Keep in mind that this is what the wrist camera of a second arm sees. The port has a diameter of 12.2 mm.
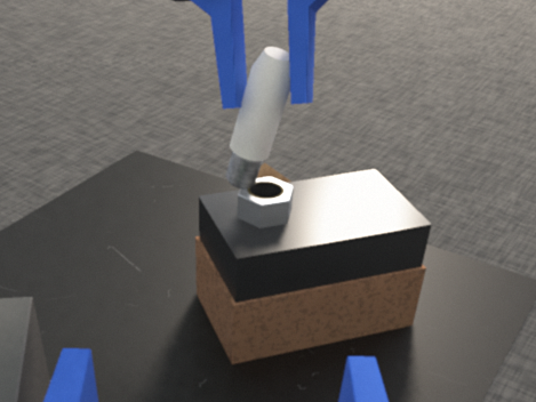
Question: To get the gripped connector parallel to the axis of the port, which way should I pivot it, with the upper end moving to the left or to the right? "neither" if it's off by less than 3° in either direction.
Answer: Left
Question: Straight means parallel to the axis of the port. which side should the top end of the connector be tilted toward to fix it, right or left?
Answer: left
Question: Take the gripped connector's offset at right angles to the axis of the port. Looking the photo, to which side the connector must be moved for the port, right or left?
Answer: Right
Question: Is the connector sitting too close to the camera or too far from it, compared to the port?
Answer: Too far
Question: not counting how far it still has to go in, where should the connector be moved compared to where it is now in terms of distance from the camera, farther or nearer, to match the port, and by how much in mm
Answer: nearer, 3 mm
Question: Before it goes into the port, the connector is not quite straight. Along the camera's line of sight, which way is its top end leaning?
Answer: Toward the camera
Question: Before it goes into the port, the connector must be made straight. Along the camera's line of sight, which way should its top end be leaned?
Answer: Away from the camera
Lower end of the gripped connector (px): (239, 182)
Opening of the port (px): (265, 190)
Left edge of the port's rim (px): (249, 189)
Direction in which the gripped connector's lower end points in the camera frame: [-0.25, 0.69, 0.68]
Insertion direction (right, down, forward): [-0.02, 0.75, 0.66]
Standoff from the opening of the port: 1 mm
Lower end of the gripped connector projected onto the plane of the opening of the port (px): (239, 185)
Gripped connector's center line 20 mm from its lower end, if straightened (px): (240, 131)
